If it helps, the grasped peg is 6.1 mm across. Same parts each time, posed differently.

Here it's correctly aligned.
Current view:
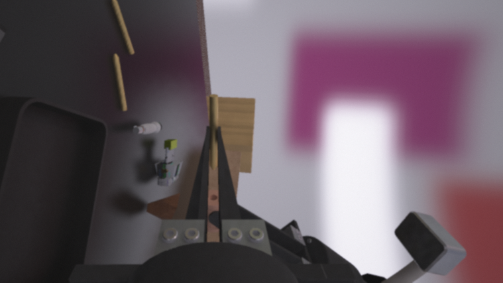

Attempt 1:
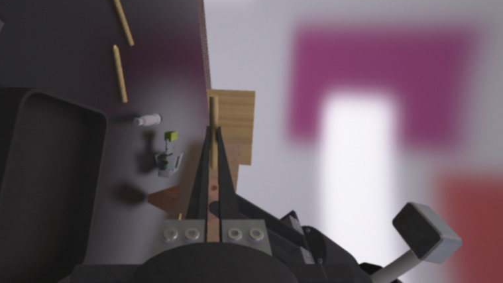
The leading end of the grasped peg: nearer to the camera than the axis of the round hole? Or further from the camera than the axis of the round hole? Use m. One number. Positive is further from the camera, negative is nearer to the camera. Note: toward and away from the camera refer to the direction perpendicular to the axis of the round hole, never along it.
-0.005
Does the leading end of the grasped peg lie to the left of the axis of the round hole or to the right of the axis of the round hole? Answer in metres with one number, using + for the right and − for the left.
0.000
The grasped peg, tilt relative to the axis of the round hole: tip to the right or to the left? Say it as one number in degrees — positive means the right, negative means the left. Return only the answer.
0
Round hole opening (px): (213, 187)

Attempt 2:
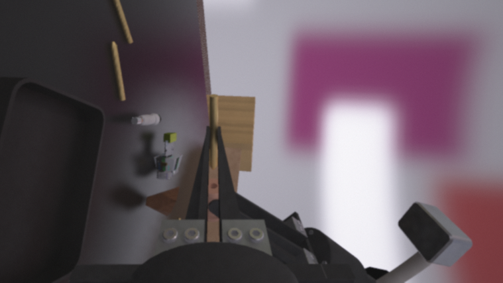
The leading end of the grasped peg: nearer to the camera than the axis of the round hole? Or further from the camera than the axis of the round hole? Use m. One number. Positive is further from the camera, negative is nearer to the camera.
0.000
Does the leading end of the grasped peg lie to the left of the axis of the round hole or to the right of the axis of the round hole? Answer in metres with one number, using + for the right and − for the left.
0.000
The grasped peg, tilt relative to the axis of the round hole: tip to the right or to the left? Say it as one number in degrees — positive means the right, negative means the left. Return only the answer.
0
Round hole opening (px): (213, 185)

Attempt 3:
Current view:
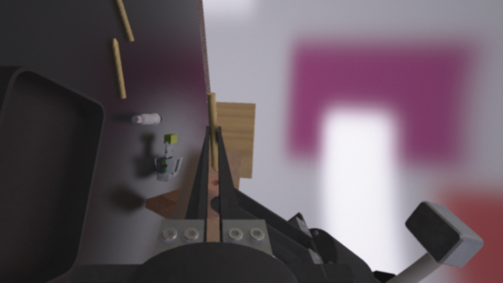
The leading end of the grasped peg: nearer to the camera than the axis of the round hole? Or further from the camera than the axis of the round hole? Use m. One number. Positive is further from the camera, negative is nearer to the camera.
0.000
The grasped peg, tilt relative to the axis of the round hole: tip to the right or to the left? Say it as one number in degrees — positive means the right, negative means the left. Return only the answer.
+3
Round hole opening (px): (215, 182)

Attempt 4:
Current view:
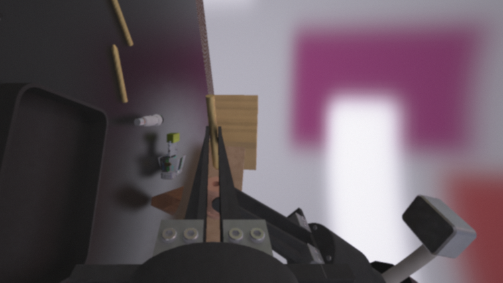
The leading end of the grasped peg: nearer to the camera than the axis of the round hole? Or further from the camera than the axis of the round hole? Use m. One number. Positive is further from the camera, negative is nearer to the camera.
-0.003
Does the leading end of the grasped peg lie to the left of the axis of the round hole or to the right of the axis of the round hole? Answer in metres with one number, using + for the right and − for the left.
+0.001
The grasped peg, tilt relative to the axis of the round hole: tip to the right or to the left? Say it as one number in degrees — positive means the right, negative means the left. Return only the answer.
+3
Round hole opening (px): (215, 183)
